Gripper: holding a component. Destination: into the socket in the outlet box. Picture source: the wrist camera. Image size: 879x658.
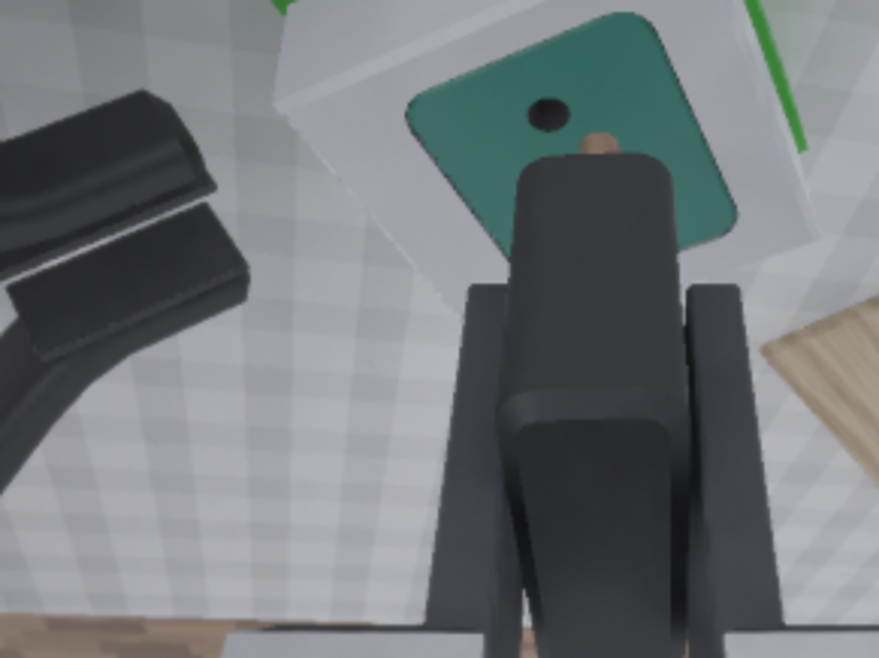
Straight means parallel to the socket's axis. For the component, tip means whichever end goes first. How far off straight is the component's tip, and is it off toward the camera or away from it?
7°, away from the camera
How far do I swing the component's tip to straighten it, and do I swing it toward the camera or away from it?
7°, toward the camera
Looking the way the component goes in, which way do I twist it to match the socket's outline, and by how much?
Counterclockwise, 21°
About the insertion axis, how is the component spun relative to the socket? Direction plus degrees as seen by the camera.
CW 21°
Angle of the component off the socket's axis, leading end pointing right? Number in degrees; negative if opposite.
4
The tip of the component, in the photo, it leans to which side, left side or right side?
right
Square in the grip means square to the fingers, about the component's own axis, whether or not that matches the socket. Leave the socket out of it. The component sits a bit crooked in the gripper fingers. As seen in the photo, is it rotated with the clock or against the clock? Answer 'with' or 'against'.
against
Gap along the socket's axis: 10.8 mm
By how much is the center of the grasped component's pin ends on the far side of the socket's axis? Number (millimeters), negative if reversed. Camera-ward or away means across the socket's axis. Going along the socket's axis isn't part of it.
-2.5
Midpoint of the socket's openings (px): [582, 172]
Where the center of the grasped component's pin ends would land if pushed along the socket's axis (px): [596, 154]
